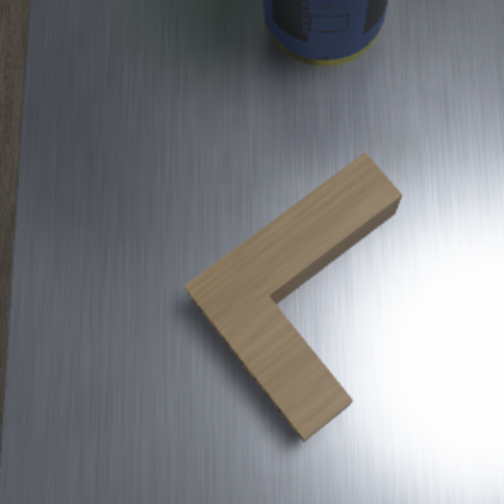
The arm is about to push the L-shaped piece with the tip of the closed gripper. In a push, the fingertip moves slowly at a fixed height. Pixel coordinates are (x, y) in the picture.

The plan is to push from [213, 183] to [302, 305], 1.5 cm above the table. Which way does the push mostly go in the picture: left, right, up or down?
down

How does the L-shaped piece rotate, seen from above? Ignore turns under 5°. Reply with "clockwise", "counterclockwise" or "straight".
straight
